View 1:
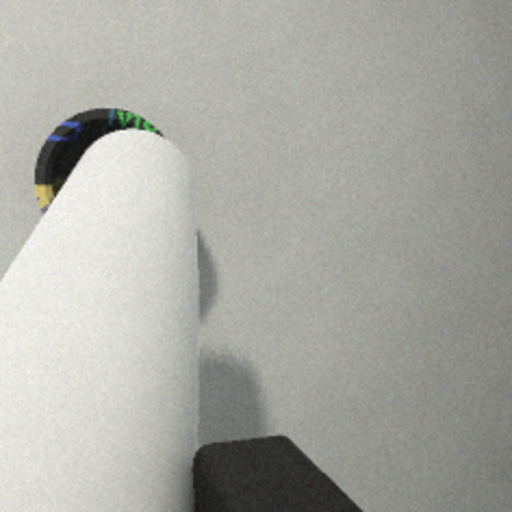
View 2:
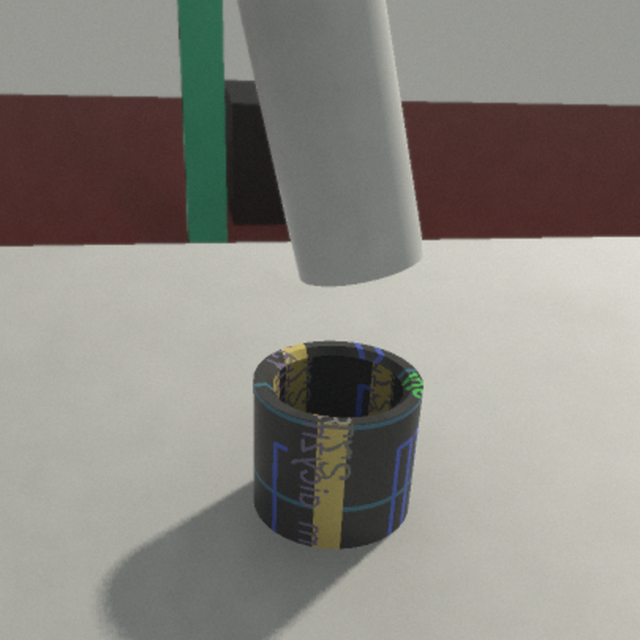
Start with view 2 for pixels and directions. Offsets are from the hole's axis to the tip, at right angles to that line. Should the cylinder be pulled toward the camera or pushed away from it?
pushed
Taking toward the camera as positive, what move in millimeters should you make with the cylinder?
-3 mm
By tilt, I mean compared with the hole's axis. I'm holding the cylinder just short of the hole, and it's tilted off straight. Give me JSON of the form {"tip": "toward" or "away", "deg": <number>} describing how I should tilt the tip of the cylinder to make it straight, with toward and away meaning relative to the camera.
{"tip": "away", "deg": 5}
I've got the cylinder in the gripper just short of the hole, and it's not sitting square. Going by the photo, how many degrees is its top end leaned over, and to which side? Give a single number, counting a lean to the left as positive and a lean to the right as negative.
15°
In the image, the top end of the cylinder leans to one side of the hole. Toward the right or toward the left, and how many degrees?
Toward the left, 15°
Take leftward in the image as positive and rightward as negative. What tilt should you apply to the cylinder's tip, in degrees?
15°
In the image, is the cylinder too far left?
No
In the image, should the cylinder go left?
Yes
